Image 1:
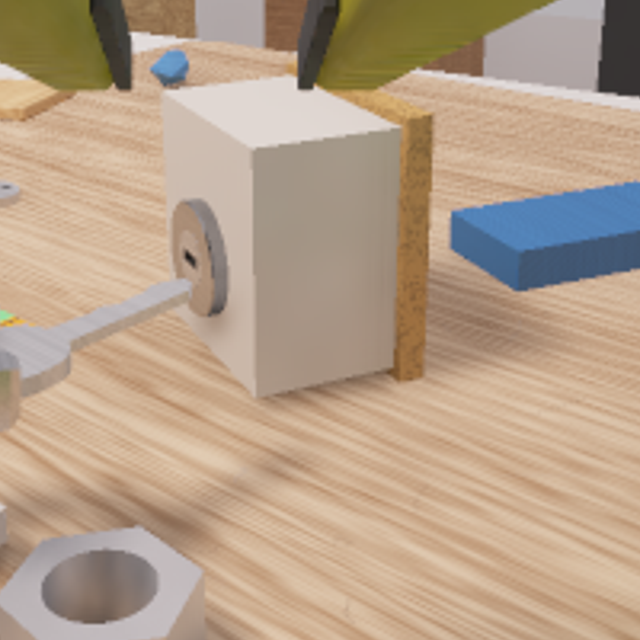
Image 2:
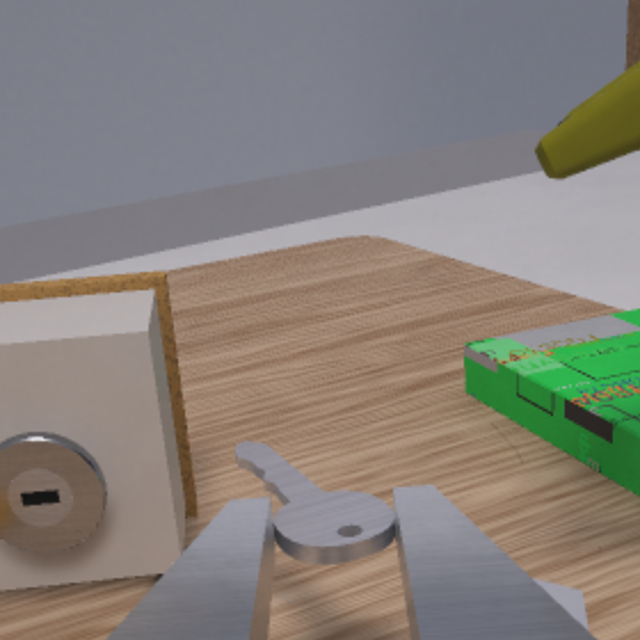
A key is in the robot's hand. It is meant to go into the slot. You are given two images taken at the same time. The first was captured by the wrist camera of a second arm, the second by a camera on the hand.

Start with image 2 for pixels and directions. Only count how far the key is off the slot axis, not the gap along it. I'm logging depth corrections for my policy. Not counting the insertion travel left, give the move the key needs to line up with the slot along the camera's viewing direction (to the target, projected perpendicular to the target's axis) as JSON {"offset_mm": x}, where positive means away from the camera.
{"offset_mm": 23.3}
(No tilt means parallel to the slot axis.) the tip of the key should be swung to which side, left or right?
right
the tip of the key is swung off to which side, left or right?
left
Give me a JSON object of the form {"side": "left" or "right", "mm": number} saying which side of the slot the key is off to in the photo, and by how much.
{"side": "right", "mm": 36.4}
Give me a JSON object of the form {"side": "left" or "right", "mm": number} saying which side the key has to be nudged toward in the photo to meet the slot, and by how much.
{"side": "left", "mm": 36.4}
